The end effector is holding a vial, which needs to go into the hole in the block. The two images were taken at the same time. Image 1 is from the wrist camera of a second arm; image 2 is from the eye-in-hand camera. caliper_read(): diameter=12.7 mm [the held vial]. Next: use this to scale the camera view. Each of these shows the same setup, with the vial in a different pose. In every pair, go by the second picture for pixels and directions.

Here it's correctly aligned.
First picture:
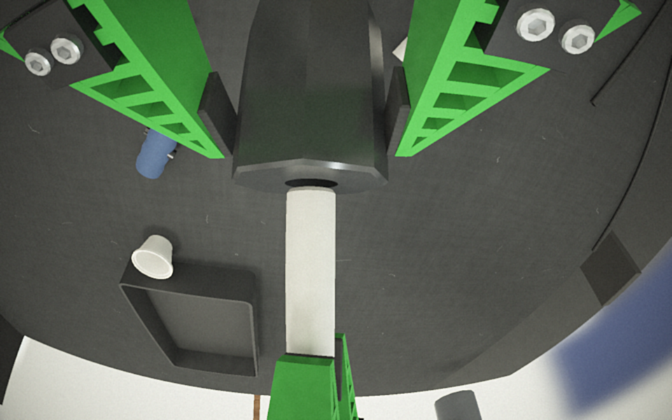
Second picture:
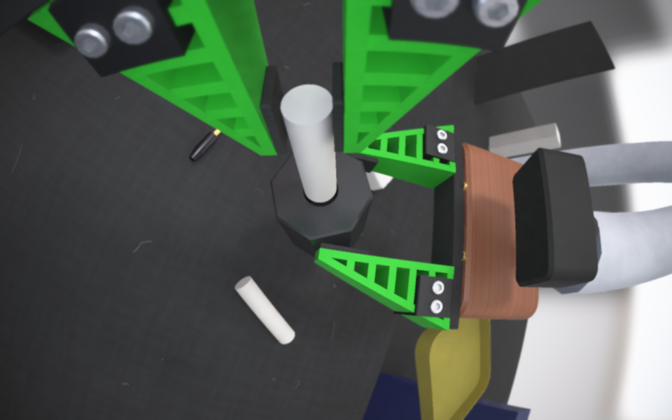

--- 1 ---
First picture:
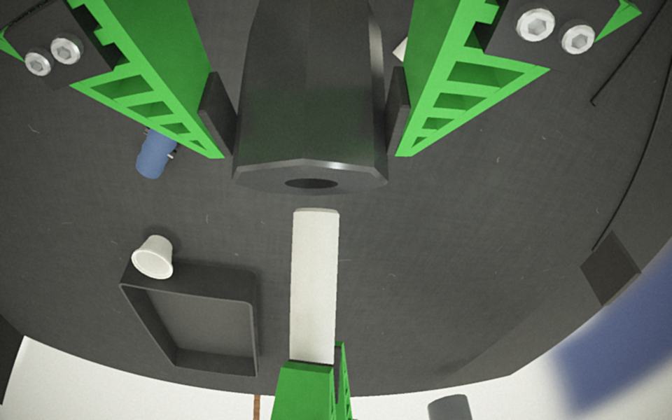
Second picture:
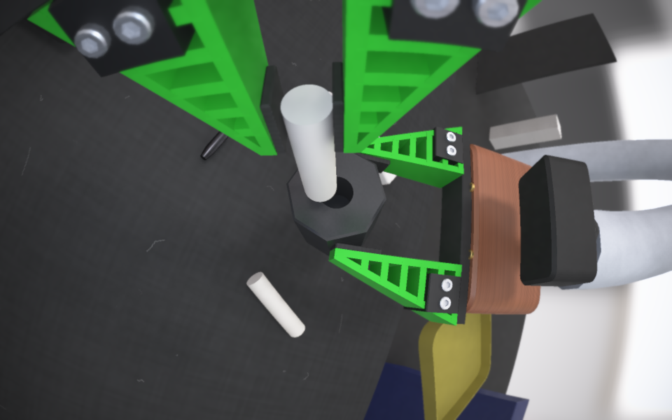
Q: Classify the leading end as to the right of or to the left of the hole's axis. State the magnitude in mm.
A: 6.1 mm left
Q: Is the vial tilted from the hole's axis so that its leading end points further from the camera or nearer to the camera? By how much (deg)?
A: 1.8° nearer
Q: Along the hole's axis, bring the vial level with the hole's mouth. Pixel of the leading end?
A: (321, 192)
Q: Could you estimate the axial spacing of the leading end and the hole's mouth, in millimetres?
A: 6.3
